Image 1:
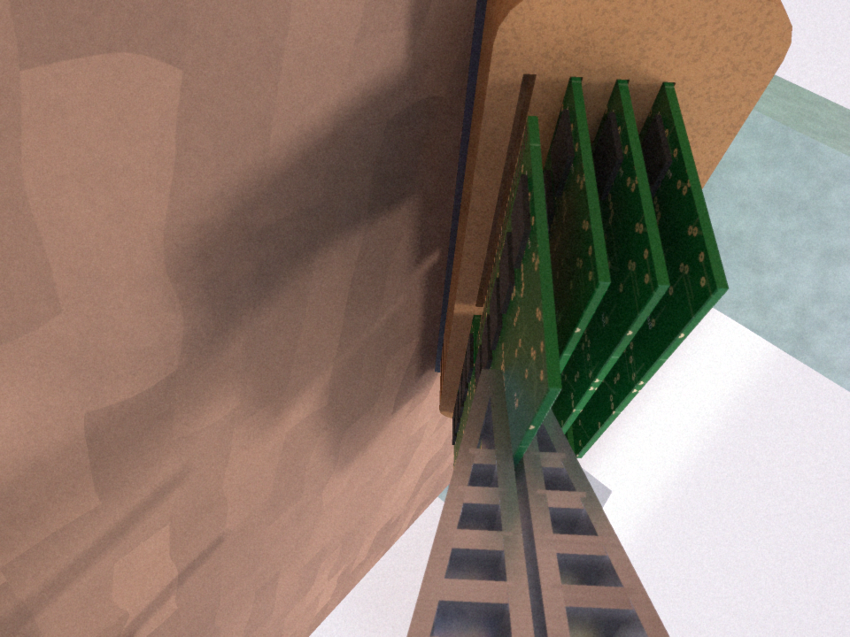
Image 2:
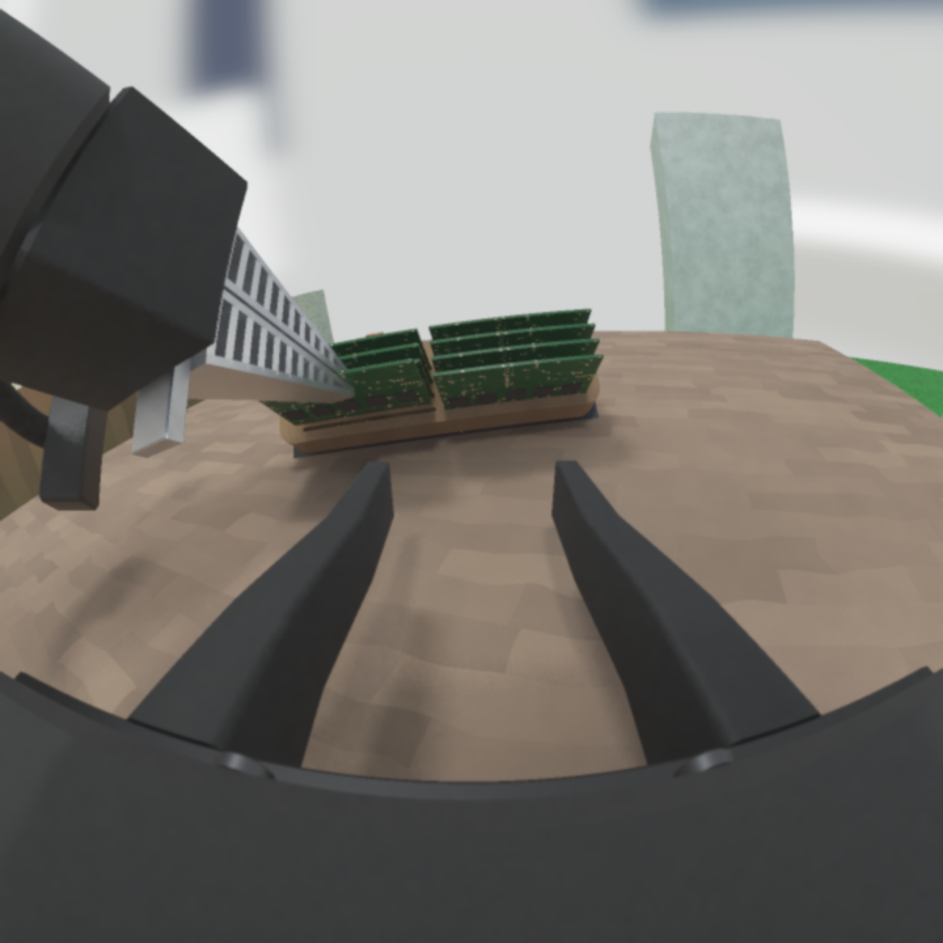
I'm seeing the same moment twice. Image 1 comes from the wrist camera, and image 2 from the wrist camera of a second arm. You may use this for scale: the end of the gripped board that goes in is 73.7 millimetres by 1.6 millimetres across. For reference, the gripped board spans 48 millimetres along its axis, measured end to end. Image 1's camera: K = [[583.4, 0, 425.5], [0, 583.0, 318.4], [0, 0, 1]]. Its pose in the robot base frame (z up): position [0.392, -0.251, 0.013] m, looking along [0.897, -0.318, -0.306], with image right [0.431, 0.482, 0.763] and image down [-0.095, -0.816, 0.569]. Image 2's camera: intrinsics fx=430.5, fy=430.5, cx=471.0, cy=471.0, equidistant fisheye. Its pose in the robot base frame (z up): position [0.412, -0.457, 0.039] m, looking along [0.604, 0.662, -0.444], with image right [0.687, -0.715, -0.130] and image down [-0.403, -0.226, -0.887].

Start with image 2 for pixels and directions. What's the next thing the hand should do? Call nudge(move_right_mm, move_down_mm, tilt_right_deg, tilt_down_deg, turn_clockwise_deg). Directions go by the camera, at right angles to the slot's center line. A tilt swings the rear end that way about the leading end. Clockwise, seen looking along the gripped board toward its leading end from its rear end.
nudge(0.1, 0.0, 0, 0, 0)
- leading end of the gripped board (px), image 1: x=499, y=254
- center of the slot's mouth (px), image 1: x=498, y=219
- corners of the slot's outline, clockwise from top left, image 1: x=522, y=78, x=535, y=79, x=483, y=305, x=475, y=304
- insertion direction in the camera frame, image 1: [0.04, -0.86, 0.51]
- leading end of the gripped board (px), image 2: x=360, y=413
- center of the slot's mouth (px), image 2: x=366, y=419
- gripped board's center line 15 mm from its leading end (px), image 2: x=350, y=403
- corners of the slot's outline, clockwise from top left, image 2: x=304, y=427, x=434, y=407, x=434, y=411, x=304, y=431
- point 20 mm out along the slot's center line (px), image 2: x=354, y=406
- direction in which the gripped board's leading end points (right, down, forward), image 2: [0.07, 0.19, 0.98]
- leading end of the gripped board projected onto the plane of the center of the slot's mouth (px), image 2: x=366, y=419
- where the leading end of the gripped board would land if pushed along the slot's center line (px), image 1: x=498, y=218
